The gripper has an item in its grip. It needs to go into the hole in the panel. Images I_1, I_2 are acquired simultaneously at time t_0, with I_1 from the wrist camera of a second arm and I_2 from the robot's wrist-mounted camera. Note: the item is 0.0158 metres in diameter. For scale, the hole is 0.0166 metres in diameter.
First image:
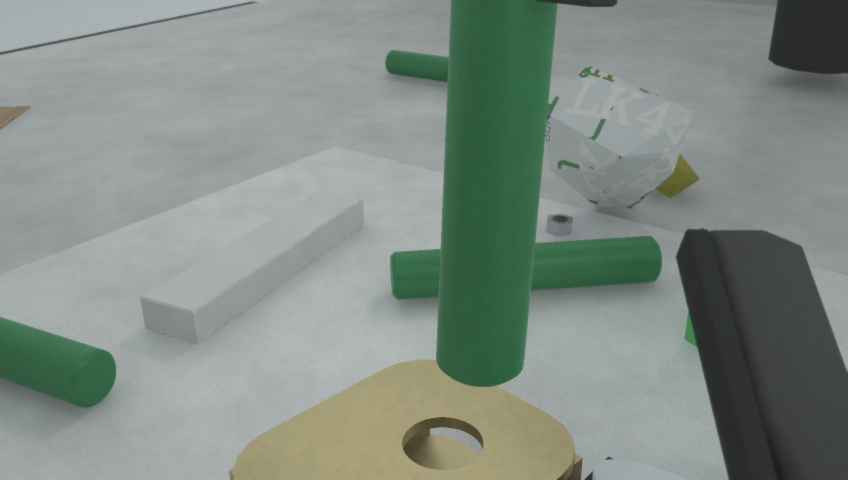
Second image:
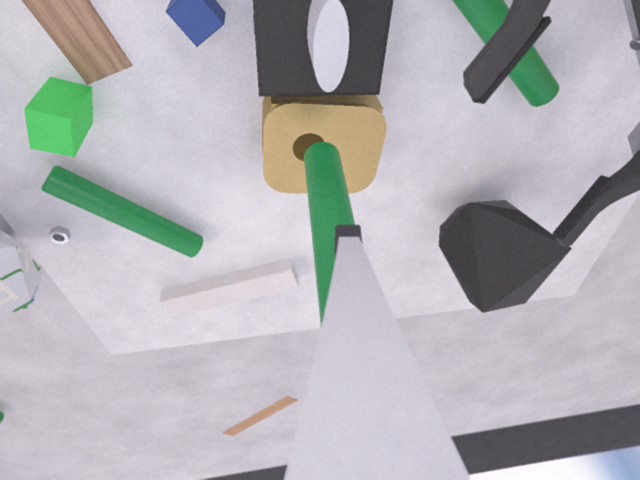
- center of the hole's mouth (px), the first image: x=442, y=442
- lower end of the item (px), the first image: x=479, y=366
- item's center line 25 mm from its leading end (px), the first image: x=487, y=239
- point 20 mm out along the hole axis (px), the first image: x=442, y=359
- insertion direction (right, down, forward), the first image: [0.01, 0.91, 0.42]
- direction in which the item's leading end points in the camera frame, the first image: [-0.03, 0.91, 0.41]
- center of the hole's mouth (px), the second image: x=309, y=148
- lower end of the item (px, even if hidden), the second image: x=321, y=156
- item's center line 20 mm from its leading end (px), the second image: x=326, y=183
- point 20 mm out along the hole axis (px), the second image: x=313, y=171
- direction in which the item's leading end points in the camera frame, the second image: [-0.08, -0.69, 0.72]
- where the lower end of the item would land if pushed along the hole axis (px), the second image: x=315, y=127
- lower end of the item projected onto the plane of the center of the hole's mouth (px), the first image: x=477, y=473
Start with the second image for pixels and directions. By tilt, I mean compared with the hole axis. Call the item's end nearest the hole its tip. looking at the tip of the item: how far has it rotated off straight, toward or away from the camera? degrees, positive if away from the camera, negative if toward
+2°
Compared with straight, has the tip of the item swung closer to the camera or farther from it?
farther
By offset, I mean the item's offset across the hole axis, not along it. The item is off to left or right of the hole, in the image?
Right
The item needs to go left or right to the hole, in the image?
Left
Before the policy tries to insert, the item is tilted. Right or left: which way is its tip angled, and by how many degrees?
Right, 2 degrees
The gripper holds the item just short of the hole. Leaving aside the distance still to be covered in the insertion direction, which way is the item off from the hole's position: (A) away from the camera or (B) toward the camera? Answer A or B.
B
